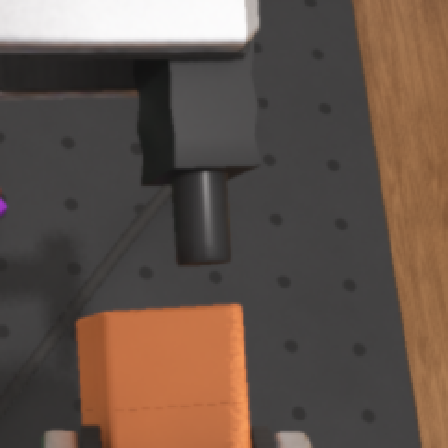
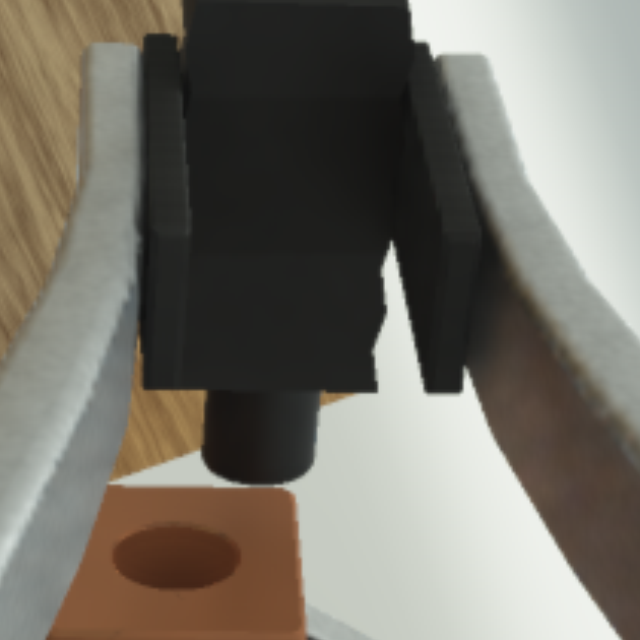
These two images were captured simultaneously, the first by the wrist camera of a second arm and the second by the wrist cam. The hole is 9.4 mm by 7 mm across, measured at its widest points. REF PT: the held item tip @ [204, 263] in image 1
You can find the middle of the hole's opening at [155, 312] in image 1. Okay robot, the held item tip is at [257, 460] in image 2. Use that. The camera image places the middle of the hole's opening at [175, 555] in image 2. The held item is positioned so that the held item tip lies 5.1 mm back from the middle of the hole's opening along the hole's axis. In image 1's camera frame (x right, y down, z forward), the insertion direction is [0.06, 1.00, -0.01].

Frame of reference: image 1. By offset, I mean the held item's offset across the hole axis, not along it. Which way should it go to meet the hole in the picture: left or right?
Left
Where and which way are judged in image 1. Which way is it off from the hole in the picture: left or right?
Right
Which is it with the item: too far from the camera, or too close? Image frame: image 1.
Too close to the camera, 4.7 mm.
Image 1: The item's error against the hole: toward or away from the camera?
Toward
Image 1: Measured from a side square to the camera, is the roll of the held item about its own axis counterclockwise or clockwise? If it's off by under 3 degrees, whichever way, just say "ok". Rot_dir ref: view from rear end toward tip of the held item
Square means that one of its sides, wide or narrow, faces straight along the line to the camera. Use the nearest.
counterclockwise
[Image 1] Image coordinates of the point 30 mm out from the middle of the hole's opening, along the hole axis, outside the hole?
[139, 65]
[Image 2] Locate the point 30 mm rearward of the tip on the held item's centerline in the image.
[286, 118]
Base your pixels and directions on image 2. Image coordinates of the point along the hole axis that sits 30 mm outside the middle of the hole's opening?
[191, 214]
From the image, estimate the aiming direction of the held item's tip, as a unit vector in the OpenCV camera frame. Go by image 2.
[-0.07, 0.91, 0.41]
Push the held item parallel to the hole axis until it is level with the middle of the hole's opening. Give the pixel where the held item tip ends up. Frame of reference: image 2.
[254, 514]
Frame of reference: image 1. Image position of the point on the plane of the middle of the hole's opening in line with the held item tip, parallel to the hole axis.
[206, 307]
